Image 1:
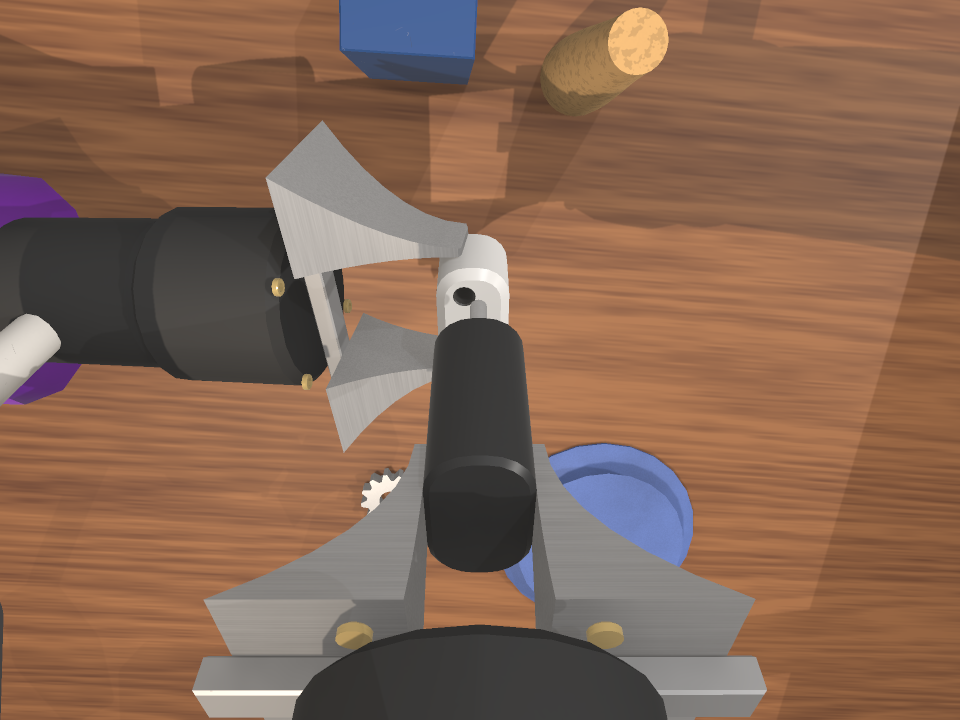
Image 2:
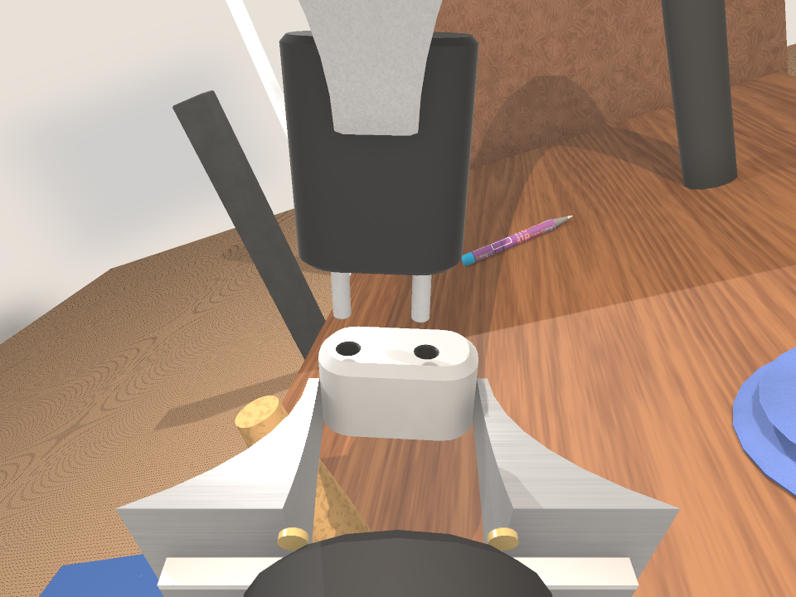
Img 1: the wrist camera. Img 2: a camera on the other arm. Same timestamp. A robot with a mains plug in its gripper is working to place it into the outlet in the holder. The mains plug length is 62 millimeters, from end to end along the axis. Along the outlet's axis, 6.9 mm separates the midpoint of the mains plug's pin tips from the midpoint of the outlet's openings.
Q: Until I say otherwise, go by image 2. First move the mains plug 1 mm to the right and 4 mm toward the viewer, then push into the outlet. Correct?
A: Yes. It's already straight, so go ahead.
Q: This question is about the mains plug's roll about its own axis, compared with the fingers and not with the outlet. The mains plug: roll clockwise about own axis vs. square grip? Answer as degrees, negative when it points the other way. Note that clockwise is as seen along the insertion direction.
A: 0
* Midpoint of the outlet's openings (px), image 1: x=464, y=325
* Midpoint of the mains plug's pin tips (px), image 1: x=478, y=334
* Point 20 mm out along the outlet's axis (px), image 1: x=463, y=370
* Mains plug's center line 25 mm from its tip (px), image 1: x=478, y=397
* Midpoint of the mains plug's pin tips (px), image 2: x=381, y=317
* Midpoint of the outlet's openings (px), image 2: x=387, y=350
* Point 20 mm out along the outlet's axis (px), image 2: x=387, y=276
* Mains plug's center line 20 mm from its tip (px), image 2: x=380, y=241
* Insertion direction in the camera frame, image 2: [-0.01, 0.87, 0.50]
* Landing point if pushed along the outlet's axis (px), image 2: x=381, y=340
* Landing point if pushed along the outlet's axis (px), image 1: x=478, y=319
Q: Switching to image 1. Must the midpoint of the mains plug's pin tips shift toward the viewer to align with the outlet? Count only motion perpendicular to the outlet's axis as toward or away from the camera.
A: No
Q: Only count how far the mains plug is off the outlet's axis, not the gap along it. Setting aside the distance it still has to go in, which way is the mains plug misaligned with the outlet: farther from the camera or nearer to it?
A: Nearer
